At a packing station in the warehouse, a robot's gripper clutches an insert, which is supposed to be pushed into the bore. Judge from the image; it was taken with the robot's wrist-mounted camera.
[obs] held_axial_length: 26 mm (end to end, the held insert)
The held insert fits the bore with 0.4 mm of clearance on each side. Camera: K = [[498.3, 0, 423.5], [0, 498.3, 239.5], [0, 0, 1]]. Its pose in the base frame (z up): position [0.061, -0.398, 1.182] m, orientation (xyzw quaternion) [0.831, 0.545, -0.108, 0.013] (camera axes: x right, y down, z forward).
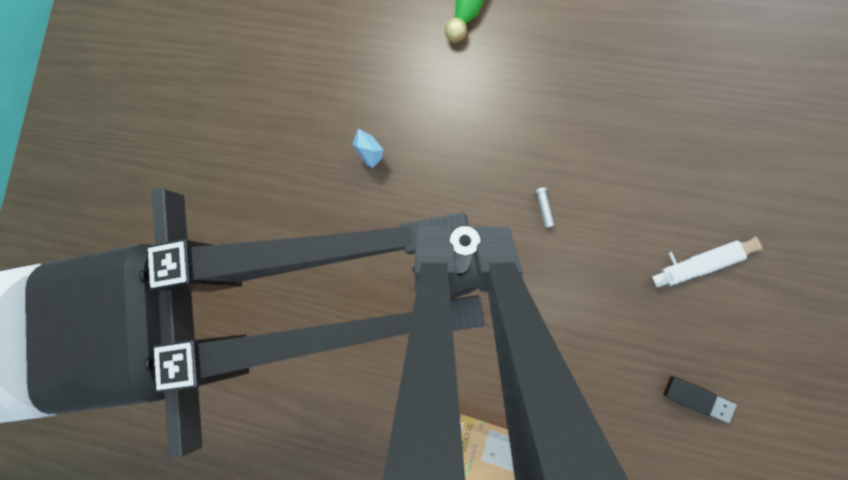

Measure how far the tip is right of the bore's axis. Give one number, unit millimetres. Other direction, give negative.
0.0
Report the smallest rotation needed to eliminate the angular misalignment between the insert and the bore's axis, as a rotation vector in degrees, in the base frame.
[-10, 7, -3]
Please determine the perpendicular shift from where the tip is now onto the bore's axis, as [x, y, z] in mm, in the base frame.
[0.0, 0.0, 0.0]
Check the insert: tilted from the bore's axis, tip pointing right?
Yes
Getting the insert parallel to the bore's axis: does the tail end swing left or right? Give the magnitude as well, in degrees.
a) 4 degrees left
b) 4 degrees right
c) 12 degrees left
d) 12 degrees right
d
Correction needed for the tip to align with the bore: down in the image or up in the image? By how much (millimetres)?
0.0 mm
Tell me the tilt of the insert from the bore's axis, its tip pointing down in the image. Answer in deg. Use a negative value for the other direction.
3
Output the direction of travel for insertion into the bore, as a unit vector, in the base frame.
[0.00, -0.42, -0.91]
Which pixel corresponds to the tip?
(459, 264)
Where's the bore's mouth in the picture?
(459, 264)
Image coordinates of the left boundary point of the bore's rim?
(449, 264)
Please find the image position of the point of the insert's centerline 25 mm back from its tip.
(464, 241)
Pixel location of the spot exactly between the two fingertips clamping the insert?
(462, 236)
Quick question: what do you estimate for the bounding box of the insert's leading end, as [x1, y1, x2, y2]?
[450, 255, 468, 273]
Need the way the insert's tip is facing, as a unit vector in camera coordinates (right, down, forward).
[0.01, 0.31, 0.95]
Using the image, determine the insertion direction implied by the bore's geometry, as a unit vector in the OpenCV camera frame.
[-0.20, 0.26, 0.94]
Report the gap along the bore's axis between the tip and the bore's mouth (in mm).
0.8 mm
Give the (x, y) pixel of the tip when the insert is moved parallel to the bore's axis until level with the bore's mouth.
(459, 264)
